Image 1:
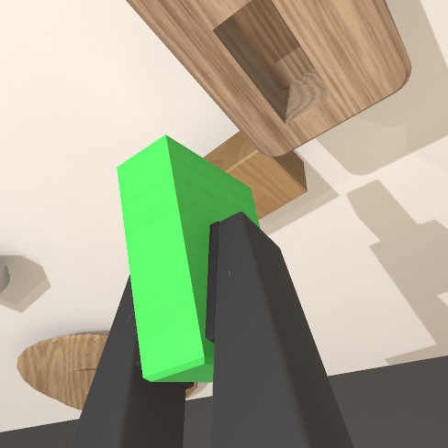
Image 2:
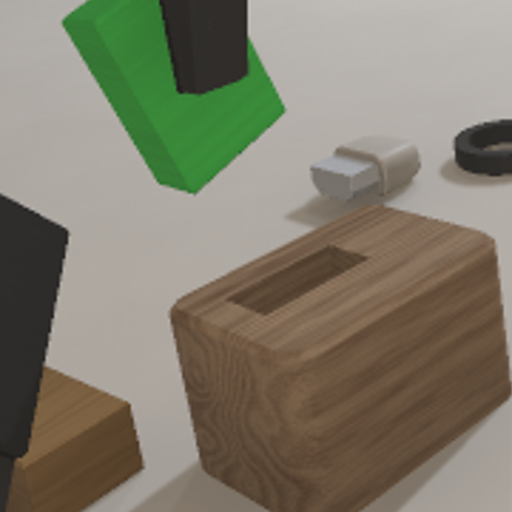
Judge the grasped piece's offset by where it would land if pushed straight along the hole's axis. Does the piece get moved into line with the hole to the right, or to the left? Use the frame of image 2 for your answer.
right

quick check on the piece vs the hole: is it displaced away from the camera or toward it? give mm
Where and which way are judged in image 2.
away from the camera, 18.1 mm

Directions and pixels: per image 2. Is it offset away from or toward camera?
Away

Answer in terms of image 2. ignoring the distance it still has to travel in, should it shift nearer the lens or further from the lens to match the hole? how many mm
nearer the lens, 18.1 mm

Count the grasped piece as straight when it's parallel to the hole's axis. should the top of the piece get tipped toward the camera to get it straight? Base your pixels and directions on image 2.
no

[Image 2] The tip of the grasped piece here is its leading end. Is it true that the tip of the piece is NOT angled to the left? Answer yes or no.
yes
